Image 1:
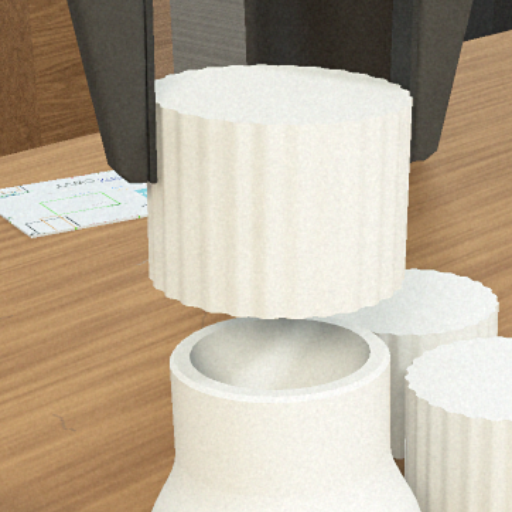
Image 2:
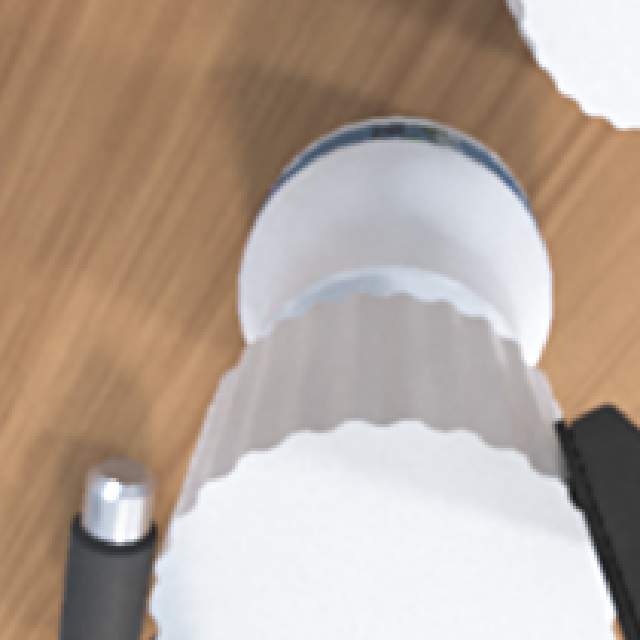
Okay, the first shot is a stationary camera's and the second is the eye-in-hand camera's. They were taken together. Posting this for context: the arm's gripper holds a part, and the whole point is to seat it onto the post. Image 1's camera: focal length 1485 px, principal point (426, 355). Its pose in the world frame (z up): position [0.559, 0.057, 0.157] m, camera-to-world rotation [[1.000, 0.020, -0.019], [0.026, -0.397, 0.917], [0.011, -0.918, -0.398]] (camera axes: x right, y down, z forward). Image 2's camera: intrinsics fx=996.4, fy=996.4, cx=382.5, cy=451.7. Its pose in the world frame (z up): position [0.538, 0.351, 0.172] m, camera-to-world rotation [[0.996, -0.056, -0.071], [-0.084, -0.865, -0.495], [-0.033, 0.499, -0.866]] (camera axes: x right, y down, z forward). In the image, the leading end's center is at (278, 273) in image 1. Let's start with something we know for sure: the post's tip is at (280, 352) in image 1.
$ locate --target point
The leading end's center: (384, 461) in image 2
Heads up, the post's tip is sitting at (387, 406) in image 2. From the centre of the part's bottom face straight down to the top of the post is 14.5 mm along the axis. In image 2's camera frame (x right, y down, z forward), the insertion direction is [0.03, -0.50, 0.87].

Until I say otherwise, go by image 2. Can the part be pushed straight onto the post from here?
Yes. It's lined up and straight, so slide it straight on.
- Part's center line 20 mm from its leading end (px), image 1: (278, 157)
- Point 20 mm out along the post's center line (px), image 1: (277, 241)
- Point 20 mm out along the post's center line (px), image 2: (382, 486)
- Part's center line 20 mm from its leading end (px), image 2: (384, 559)
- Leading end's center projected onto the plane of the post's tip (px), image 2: (387, 406)
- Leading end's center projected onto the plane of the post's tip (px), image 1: (280, 352)
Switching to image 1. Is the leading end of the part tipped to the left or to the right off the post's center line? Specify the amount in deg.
2.1 degrees left
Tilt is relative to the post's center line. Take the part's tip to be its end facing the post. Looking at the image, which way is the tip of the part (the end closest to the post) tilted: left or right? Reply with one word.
left
